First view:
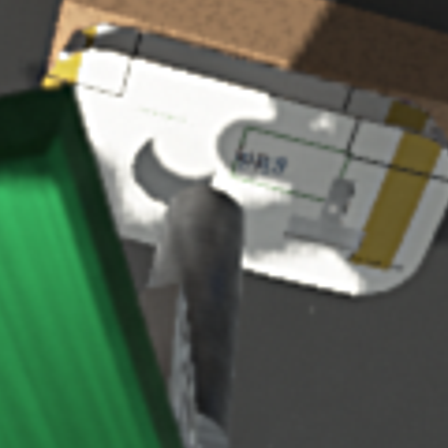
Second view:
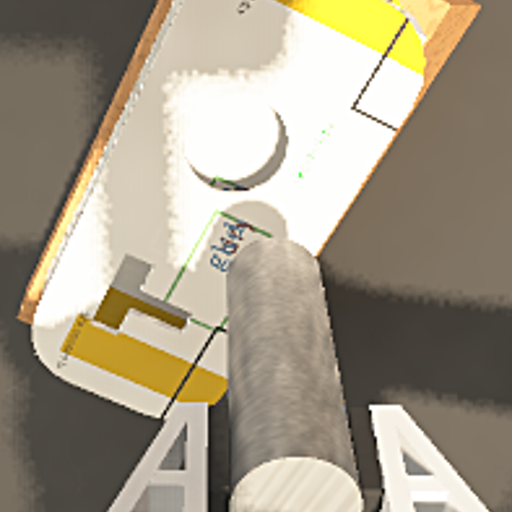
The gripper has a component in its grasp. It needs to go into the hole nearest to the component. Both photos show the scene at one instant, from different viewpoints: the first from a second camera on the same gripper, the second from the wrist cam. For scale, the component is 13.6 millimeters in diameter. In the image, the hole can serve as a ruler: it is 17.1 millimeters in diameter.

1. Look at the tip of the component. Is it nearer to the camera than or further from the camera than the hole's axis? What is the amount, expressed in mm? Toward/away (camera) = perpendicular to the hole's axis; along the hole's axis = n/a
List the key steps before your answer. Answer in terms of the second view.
The second view: tip at (272, 279), hole at (236, 147)
The first view: tip at (204, 219), hole at (173, 172)
Let g be the gap along the axis, d the offset away from the second view's camera, and s the offset to the right in the second view
s ≈ 4.2 mm
In the second view it looks 19.1 mm out along the axis: 0.36 g + 0.93 d - 0.03 s = 19.1
In the first view it looks 6.9 mm out along the axis: 0.5 g - 0.4 d - 0.77 s = 6.9
Solving: g = 28.1 mm, d = 9.8 mm
=> 9.8 mm further

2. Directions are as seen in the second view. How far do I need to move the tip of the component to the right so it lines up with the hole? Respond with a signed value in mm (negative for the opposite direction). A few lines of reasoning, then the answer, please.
Tip at (272, 279), hole at (236, 147)
Gap along the axis ≈ 28.2 mm
Pushed straight in, it lands at (265, 199)
Its miss has a component of 25.7 px to the right
Scale that way ≈ 6.06 px/mm
Offset = 25.7 / 6.06 = 4.2 mm
=> -4.2

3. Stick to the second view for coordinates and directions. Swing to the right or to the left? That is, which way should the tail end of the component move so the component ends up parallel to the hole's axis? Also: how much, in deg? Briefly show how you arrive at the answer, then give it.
Tip at (272, 279)
50 mm back along its center line: (294, 499)
If it were straight, that would be at (293, 507)
The difference has a component of 1.1 px to the right
At about 9.6 px/mm, that's 1.1 / 9.6 = 0.1 mm
Its tail end leans asin(0.1 / 50) = 0° that way
=> 0°
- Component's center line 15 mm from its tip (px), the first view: (197, 271)
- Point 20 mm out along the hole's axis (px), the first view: (163, 226)
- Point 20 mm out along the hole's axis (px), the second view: (238, 198)
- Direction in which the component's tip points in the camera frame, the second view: [0.10, -0.58, 0.81]
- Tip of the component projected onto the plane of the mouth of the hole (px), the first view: (212, 142)
